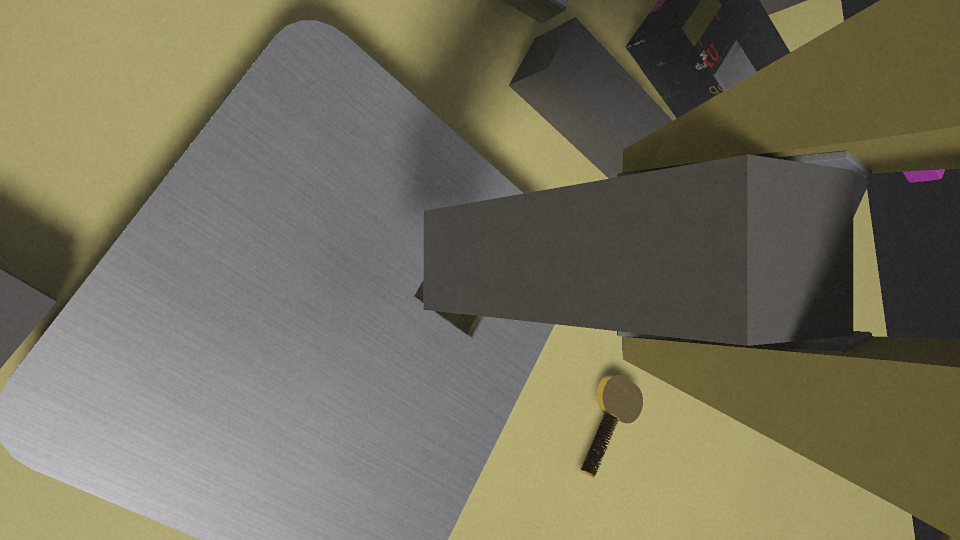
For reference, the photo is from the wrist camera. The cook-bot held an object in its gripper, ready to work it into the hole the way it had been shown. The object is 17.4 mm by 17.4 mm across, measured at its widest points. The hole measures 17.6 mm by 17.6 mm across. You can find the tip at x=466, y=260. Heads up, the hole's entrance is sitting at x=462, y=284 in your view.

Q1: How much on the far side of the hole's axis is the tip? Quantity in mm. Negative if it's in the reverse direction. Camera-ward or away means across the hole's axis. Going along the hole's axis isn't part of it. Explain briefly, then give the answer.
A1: Tip at x=466, y=260, hole at x=462, y=284
Gap along the axis ≈ 27.2 mm
Pushed straight in, it lands at x=402, y=264
Its miss has a component of 59.6 px closer to the camera
Scale that way ≈ 3.95 px/mm
Offset = 59.6 / 3.95 = 15.1 mm
Answer: -15.1

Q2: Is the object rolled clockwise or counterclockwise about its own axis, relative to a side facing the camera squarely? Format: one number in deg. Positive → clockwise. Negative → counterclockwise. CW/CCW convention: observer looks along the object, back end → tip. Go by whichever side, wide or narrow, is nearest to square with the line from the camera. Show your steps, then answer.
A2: Across its tip, its midline runs from x=466, y=213 to x=466, y=308
Square to the camera, that would run from x=465, y=213 to x=467, y=308
So it's rolled about 2° clockwise
Answer: 2

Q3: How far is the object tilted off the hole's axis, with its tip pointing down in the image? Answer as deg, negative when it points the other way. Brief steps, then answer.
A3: Tip at x=466, y=260
50 mm back along its center line: x=678, y=255
If it were straight, that would be at x=682, y=247
The difference has a component of 7.7 px down in the image
At about 8.43 px/mm, that's 7.7 / 8.43 = 0.9 mm
Its back end leans asin(0.9 / 50) = 1° that way, so its tip points up in the image
Answer: -1

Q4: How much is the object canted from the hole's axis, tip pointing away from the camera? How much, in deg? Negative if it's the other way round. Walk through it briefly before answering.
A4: If it were straight, the object would be seen about 31° from end-on
It's seen about 30° from end-on
Its back end leans 31 - 30 = 1° closer to the camera, so its tip points farther from the camera
Answer: 1

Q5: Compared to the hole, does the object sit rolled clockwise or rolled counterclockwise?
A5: counterclockwise

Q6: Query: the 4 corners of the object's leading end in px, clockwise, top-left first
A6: x=423, y=210, x=506, y=215, x=506, y=306, x=423, y=309

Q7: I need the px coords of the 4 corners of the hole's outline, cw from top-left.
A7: x=452, y=231, x=506, y=273, x=472, y=337, x=414, y=296

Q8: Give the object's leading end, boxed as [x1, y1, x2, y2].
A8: [423, 210, 506, 309]

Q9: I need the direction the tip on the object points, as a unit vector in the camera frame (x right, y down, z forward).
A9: [-0.53, 0.00, 0.85]

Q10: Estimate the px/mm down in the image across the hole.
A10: 4.3

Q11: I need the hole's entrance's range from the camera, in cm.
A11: 15.1 cm

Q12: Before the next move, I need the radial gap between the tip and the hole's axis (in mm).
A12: 15.8
